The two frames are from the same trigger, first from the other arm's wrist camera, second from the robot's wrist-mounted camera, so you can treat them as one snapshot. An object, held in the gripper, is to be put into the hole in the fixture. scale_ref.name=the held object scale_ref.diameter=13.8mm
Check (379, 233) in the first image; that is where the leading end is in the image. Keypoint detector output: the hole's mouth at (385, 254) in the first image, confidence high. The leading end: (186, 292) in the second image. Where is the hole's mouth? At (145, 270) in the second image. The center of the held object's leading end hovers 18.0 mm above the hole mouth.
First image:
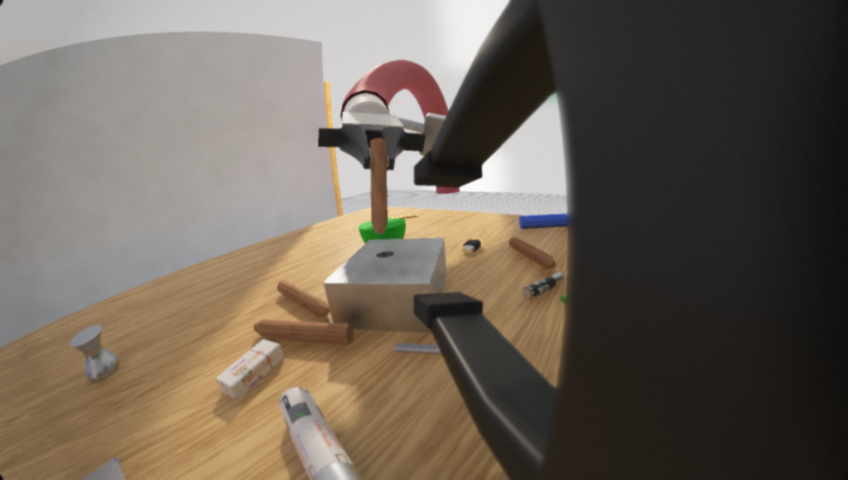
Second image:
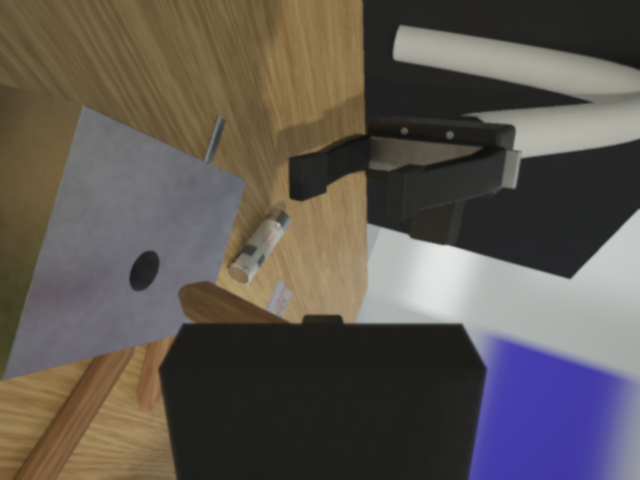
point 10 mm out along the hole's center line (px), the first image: (383, 242)
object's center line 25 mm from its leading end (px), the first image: (379, 203)
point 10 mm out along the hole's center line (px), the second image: (168, 279)
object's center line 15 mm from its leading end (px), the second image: (213, 307)
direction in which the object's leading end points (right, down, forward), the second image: [-0.77, -0.25, 0.59]
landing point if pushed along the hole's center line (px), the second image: (143, 277)
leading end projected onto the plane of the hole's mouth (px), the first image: (382, 254)

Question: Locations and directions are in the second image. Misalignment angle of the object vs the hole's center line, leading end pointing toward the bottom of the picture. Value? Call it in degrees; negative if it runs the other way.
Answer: -6

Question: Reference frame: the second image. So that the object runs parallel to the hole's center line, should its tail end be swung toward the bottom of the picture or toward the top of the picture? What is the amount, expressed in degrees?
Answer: up, 6°

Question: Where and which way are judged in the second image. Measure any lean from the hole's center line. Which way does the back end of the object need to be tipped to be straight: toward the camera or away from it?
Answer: The back end needs to be tipped away from the camera.
